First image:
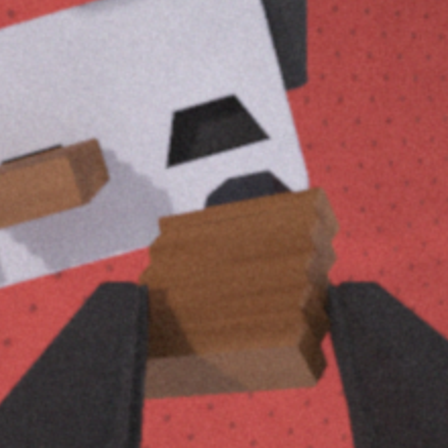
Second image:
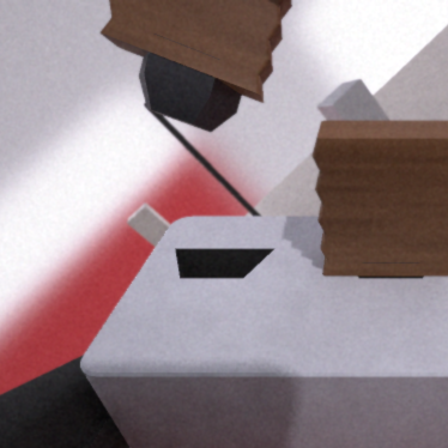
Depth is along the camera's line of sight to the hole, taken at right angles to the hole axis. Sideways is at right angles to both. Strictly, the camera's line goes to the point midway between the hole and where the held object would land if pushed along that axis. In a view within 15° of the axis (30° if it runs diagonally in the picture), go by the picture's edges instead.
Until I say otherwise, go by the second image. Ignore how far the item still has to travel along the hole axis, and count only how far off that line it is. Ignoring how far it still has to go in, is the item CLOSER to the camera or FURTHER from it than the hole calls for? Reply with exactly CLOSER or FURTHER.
FURTHER
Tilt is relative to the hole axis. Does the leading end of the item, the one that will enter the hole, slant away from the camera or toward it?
toward
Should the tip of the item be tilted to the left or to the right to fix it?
The tip should be tilted to the right.
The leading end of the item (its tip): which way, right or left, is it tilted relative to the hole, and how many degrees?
Left, 29°
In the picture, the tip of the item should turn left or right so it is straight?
right
